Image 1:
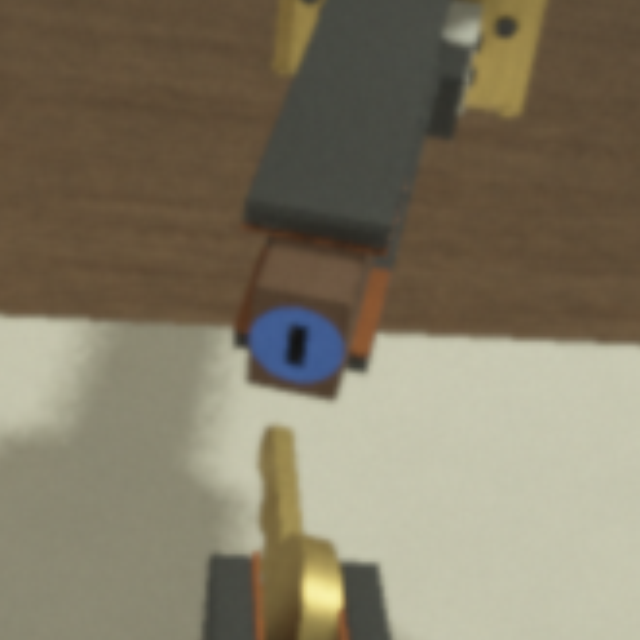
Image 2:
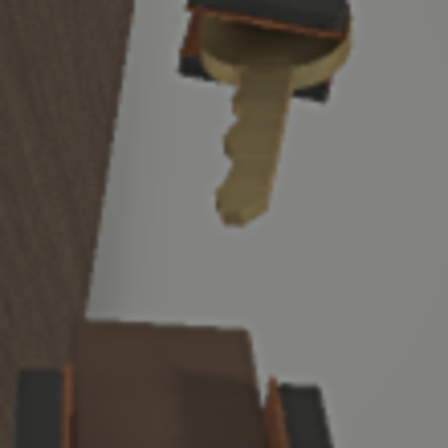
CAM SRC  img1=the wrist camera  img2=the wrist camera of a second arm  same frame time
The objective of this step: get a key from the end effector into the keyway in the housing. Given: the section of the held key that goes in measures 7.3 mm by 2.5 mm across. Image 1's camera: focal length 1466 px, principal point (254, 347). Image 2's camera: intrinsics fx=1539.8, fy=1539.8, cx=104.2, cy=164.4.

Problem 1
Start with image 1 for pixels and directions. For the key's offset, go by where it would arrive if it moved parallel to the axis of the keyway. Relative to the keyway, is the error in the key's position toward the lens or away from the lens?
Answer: Toward the lens
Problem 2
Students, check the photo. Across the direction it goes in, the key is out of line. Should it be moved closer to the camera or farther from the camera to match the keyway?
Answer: Farther
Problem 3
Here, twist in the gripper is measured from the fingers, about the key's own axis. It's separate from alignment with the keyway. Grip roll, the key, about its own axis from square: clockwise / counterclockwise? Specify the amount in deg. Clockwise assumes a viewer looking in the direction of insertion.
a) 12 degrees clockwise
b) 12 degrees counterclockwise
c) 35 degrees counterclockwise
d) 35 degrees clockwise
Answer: a
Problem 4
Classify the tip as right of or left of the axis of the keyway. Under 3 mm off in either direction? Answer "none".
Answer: none
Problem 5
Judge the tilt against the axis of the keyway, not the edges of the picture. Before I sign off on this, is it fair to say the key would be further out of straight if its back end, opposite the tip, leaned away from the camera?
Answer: No
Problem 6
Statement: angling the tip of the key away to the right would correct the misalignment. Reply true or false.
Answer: true
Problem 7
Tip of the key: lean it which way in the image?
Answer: Right
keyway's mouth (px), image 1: (296, 345)
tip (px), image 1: (272, 437)
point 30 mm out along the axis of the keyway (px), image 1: (249, 498)
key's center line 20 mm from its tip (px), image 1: (280, 538)
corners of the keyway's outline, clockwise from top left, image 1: (289, 322), (309, 326), (304, 367), (284, 363)
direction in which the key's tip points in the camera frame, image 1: [-0.03, -0.49, 0.87]
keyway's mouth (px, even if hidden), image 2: (153, 377)
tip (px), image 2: (232, 219)
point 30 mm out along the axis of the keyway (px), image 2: (142, 222)
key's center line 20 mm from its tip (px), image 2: (257, 113)
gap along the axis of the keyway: 29.2 mm
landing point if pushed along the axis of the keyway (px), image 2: (257, 369)
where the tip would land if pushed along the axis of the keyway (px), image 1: (317, 290)
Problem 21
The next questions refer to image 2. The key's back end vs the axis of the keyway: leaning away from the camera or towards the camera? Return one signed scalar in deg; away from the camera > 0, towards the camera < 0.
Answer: -10
